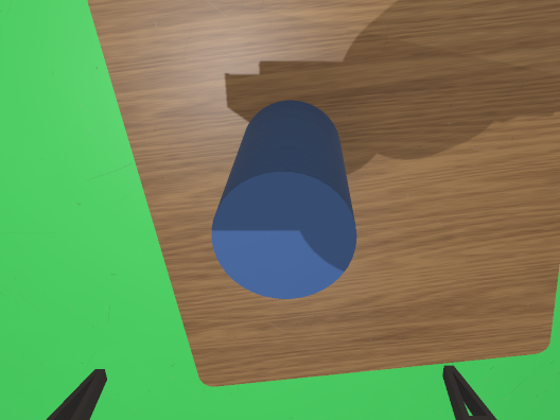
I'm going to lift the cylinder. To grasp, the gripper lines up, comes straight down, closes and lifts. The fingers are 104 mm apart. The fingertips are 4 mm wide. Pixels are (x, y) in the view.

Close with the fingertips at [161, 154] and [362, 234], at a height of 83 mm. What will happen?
It's held firmly, and lifts cleanly.
